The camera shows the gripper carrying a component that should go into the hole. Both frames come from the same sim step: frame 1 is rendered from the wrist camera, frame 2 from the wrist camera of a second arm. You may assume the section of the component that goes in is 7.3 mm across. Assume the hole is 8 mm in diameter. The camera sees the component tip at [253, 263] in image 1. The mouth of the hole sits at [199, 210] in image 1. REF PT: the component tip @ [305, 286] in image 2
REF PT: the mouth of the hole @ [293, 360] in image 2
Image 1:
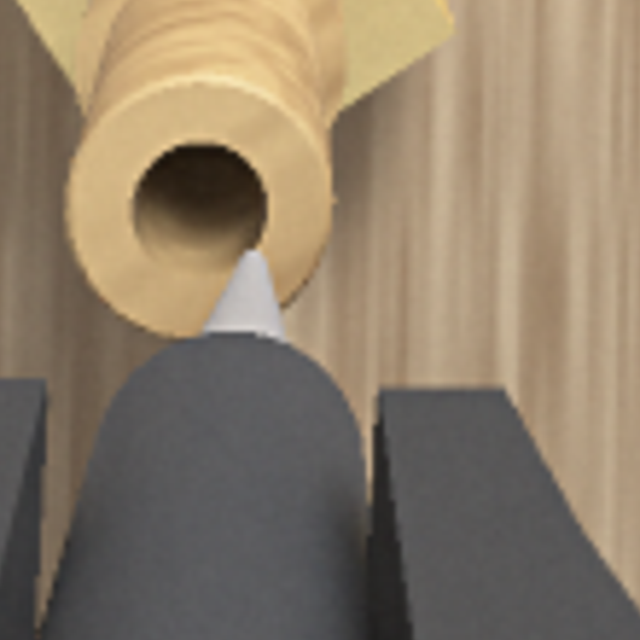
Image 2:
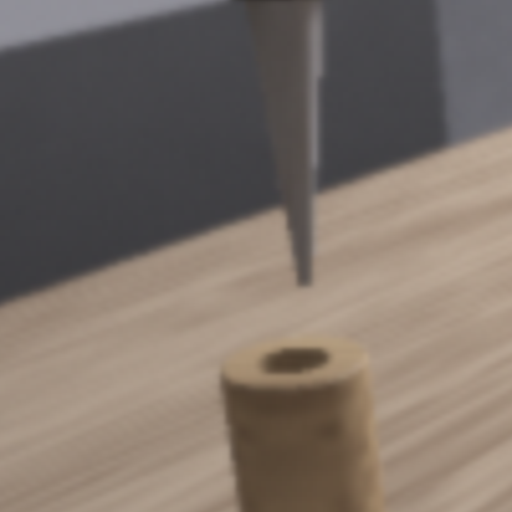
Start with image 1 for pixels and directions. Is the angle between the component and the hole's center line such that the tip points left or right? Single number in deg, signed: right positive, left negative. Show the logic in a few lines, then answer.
Tip at [253, 263]
30 mm back along its center line: [227, 480]
If it were straight, that would be at [249, 549]
The difference has a component of 25.4 px left
At about 24.83 px/mm, that's 25.4 / 24.83 = 1.0 mm
Its rear end leans asin(1.0 / 30) = 2° that way, so its tip points right
Answer: 2

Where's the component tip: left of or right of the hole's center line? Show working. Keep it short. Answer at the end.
Tip at [253, 263], hole at [199, 210]
Gap along the axis ≈ 8.6 mm
Pushed straight in, it lands at [253, 207]
Its miss has a component of 53.9 px right
Scale that way ≈ 17.12 px/mm
Offset = 53.9 / 17.12 = 3.1 mm
Answer: Right

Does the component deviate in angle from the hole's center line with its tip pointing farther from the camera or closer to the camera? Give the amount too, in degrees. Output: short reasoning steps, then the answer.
If it were straight, the component would be seen about 21° from end-on
It's seen about 16° from end-on
Its rear end leans 21 - 16 = 5° closer to the camera, so its tip points farther from the camera
Answer: Farther, 5 degrees
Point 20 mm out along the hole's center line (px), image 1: [187, 356]
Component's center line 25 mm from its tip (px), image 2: [286, 32]
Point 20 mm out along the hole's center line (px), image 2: [268, 173]
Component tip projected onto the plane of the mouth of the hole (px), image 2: [315, 365]

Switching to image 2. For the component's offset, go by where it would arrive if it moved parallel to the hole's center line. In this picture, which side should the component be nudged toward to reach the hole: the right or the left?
It should be nudged toward the left.
